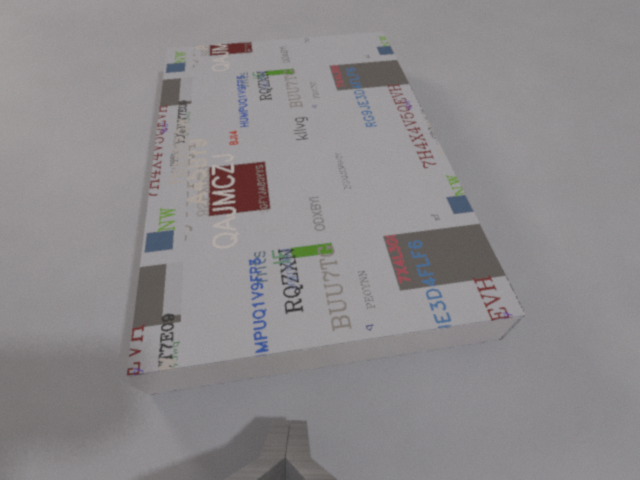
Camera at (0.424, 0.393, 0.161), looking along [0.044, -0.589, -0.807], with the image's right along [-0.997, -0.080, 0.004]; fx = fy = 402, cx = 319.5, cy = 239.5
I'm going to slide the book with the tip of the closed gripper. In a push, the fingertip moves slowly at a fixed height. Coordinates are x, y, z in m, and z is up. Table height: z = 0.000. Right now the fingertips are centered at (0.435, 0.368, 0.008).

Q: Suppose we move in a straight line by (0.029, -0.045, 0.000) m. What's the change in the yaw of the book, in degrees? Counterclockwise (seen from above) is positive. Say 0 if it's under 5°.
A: -9

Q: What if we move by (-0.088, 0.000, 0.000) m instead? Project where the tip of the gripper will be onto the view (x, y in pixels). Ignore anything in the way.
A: (552, 465)
